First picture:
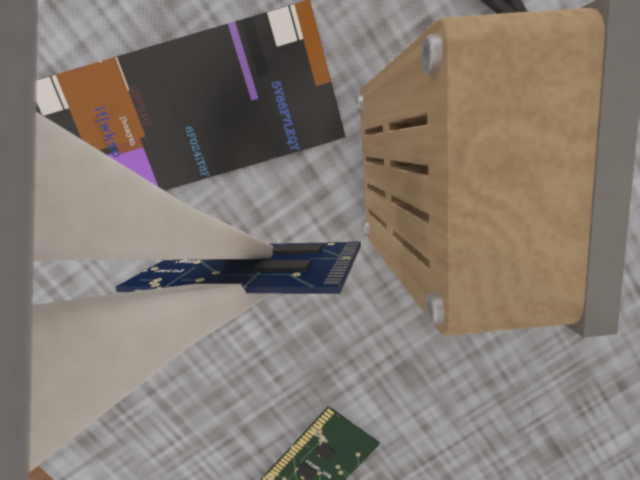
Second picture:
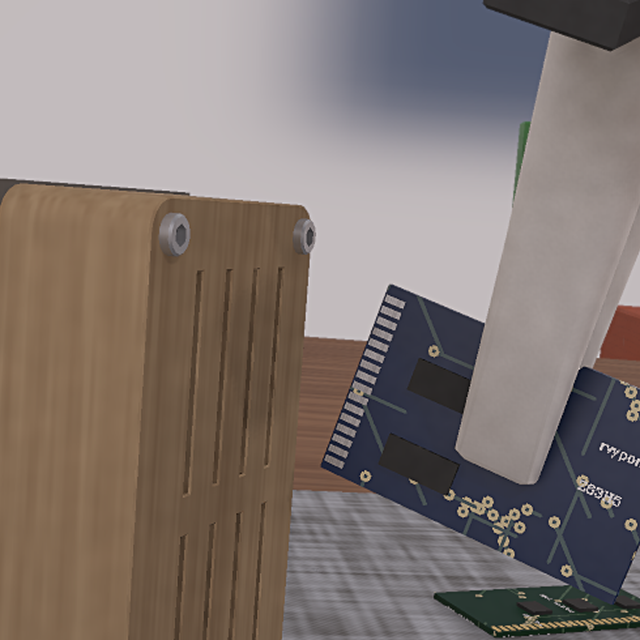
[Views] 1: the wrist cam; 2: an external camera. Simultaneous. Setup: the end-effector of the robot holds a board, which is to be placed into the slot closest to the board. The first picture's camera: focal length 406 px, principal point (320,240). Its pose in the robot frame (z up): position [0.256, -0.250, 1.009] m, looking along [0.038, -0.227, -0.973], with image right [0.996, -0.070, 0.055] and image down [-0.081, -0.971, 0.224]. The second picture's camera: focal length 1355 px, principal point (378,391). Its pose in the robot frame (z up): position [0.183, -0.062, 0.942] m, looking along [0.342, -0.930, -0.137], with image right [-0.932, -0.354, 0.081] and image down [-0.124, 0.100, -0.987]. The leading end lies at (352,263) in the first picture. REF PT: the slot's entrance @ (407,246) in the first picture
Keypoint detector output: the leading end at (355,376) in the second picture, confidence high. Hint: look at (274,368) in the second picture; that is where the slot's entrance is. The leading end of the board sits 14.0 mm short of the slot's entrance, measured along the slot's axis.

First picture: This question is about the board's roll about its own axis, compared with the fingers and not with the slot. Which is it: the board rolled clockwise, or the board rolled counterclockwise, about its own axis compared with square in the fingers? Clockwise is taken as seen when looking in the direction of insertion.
clockwise

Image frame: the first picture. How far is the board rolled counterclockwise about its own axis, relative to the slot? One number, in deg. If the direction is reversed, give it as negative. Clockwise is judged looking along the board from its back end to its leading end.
-2

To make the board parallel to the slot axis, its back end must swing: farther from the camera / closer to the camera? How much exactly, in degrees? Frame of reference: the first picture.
closer, 16°

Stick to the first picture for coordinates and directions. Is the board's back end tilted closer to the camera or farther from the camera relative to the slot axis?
farther

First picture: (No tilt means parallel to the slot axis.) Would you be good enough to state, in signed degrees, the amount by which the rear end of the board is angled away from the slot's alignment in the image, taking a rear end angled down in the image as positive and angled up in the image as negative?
-4°

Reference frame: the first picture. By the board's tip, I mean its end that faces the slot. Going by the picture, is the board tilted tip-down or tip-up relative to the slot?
tip-down

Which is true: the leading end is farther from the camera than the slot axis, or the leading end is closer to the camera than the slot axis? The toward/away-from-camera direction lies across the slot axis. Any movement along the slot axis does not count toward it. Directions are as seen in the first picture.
farther

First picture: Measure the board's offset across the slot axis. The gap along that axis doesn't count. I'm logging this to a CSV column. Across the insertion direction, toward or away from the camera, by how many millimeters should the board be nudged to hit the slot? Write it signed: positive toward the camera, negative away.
0.9
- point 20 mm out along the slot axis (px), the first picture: (327,253)
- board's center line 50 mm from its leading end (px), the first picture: (175,265)
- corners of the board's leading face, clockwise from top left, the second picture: (388,283), (391,283), (322,465), (319,466)
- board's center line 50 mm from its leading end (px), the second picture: (622,495)
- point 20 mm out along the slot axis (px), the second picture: (381,382)
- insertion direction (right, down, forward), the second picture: [-0.93, -0.12, 0.34]
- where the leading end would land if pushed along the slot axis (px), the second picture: (281,366)
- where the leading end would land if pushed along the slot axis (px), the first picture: (407,258)
